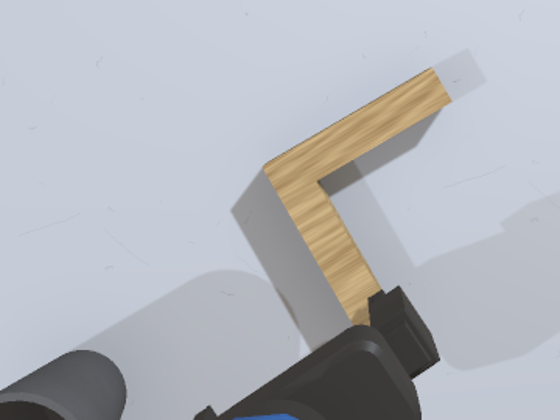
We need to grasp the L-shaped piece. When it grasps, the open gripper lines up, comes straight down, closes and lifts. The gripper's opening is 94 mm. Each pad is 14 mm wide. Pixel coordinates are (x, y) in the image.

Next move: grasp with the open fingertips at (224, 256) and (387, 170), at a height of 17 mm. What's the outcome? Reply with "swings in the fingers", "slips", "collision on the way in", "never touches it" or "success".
success
